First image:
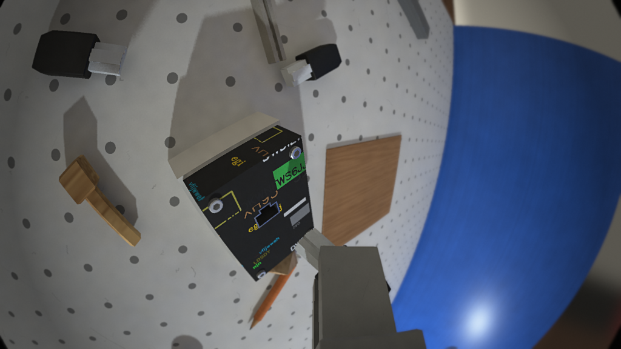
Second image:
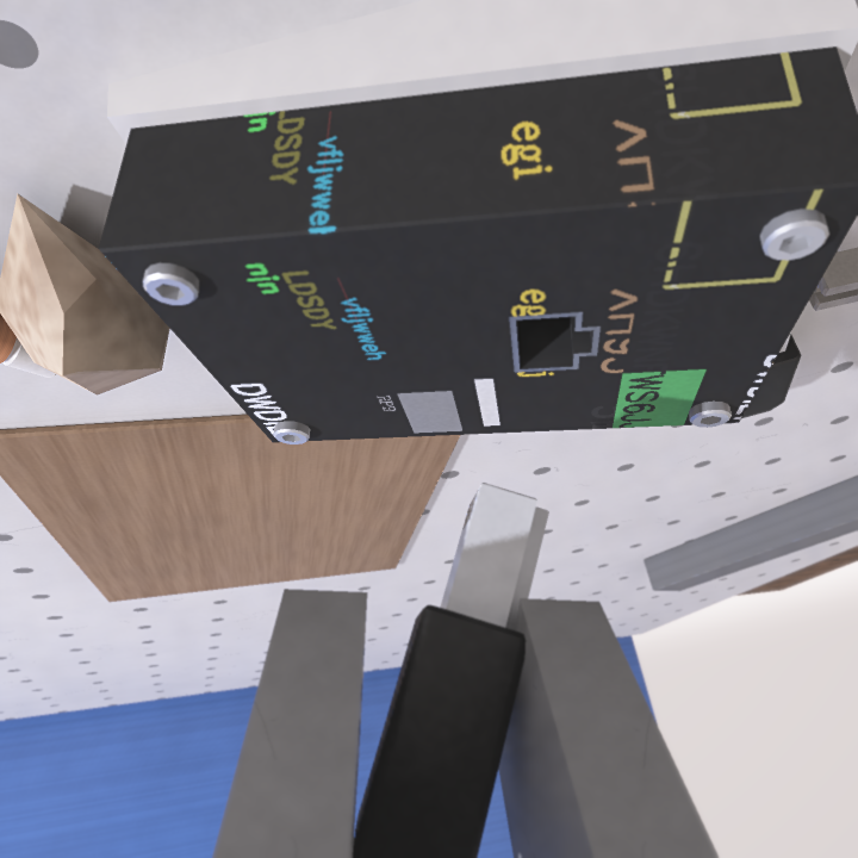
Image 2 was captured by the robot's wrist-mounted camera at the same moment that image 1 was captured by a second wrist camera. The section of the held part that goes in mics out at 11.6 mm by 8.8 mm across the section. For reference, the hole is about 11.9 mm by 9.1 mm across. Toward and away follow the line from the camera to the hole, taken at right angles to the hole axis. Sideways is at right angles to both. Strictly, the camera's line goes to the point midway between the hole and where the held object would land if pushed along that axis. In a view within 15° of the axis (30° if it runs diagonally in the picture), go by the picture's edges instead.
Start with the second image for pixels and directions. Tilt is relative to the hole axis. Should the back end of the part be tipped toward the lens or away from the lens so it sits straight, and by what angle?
Toward the lens, 2°

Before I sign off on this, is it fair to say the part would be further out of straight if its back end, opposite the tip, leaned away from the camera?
Yes

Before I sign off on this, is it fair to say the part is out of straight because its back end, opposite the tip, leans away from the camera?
Yes

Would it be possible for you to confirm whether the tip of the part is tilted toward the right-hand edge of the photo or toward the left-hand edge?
It is tilted toward the right-hand edge.

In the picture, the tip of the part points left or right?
right

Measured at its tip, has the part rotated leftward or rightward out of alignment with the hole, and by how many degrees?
Rightward, 16°

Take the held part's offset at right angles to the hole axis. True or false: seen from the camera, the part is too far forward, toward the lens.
False

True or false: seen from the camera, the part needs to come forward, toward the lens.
True

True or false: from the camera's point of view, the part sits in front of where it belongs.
False

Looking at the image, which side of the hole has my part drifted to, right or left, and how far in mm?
Left, 6.1 mm
